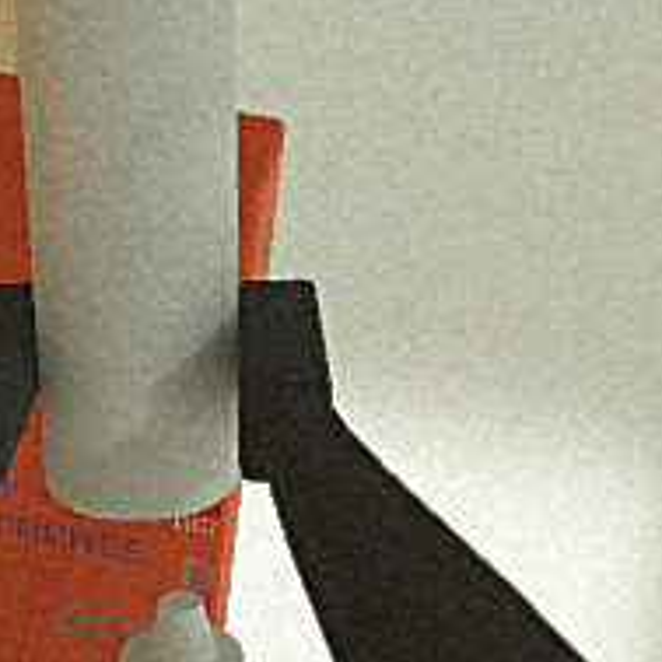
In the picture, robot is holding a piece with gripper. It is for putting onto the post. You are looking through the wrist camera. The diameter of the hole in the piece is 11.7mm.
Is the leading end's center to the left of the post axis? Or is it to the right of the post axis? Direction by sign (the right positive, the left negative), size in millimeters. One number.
-2
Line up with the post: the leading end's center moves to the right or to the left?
right
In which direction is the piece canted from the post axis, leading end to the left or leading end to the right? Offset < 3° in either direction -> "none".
none
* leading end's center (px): (144, 478)
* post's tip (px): (180, 600)
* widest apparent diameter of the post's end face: 42 px
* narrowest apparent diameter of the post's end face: 21 px
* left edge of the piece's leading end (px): (46, 482)
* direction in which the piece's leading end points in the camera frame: [0.01, 0.94, 0.33]
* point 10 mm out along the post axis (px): (177, 485)
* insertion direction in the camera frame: [0.01, 0.94, 0.33]
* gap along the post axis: 11 mm
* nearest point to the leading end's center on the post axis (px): (176, 476)
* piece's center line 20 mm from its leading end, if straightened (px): (133, 223)
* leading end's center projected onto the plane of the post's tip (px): (148, 603)
